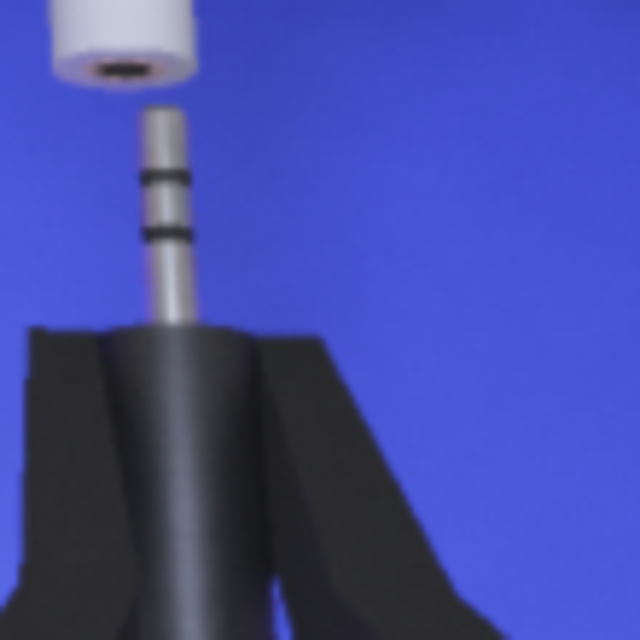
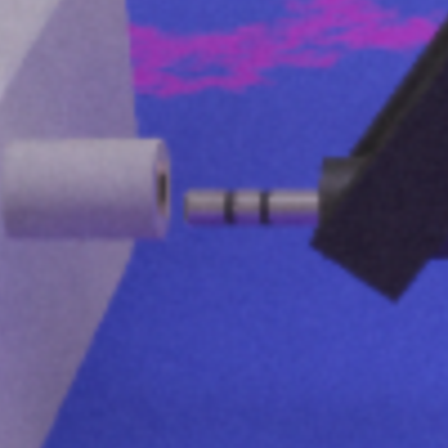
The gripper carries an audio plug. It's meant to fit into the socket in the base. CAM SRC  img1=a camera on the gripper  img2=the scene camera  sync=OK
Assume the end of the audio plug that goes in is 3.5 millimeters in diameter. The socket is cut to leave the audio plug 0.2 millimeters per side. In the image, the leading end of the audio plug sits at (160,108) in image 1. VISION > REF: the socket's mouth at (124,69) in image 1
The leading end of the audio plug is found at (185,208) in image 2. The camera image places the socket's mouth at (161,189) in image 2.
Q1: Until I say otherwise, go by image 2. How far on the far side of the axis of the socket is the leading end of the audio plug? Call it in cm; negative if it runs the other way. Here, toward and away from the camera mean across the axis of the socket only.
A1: 0.37
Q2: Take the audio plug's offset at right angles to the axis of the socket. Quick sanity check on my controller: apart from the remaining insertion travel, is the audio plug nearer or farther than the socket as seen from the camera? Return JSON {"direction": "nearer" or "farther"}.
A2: {"direction": "farther"}
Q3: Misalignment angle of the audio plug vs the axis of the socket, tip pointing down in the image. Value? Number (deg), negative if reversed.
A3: 0
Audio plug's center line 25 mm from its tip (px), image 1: (185,538)
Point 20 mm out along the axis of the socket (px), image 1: (140,405)
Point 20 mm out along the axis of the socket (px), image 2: (364,188)
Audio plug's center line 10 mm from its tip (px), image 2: (285,208)
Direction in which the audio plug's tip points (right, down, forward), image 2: [-0.98, 0.01, 0.19]
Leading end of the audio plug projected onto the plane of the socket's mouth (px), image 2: (168,208)
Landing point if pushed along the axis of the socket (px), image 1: (159,83)
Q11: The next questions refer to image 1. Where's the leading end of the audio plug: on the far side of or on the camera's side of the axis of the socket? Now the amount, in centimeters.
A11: Far side, 0.34 cm
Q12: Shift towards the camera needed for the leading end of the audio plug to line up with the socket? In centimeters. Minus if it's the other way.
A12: 0.34
